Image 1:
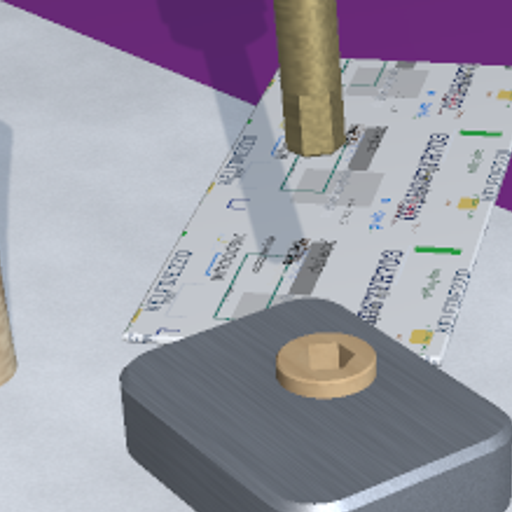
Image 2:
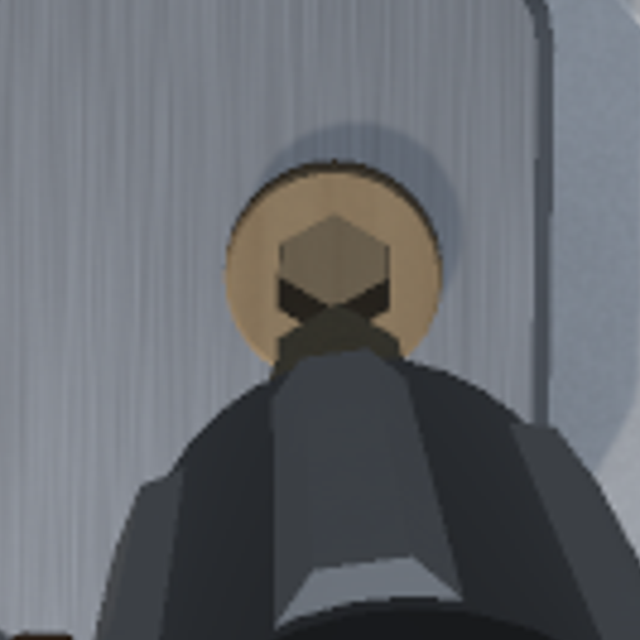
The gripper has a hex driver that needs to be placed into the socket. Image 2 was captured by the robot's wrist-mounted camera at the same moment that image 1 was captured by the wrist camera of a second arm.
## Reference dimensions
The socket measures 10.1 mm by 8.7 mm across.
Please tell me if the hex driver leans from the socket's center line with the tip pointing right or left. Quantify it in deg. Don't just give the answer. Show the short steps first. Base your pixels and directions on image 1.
Tip at [316, 149]
10 mm back along its center line: [311, 86]
If it were straight, that would be at [314, 88]
The difference has a component of 3.1 px left
At about 6.44 px/mm, that's 3.1 / 6.44 = 0.5 mm
Its rear end leans asin(0.5 / 10) = 3° that way, so its tip points right
Final answer: 3° right

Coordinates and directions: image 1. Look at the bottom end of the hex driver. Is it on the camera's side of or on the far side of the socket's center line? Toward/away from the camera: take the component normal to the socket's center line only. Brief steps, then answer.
Image 1: tip at [316, 149], socket at [325, 356]
Image 2: tip at [337, 372], socket at [333, 277]
Let g be the gap along the axis, d the offset away from image 1's camera, and s the offset to the right in image 1
s ≈ -0.5 mm
In image 1 it looks 32.3 mm out along the axis: 0.87 g + 0.49 d = 32.3
In image 2 it looks 6.3 mm out along the axis: 0.22 g - 0.81 d + 0.54 s = 6.3
Solving: g = 36.2 mm, d = 1.7 mm
Final answer: Far side

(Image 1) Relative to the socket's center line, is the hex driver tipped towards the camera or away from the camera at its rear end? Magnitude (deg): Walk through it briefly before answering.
Tip at [316, 149]
10 mm back along its center line: [311, 86]
If it were straight, that would be at [314, 88]
The difference has a component of 2.7 px away from the camera
At about 2.53 px/mm, that's 2.7 / 2.53 = 1.1 mm
Its rear end leans asin(1.1 / 10) = 6° that way, so its tip points towards the camera
Final answer: 6° away
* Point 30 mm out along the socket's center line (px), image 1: [320, 190]
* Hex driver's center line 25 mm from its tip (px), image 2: [344, 424]
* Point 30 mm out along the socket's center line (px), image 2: [331, 372]
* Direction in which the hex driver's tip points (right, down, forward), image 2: [-0.01, 0.13, 0.99]
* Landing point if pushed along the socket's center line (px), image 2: [339, 258]
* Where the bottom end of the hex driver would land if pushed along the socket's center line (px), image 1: [322, 351]
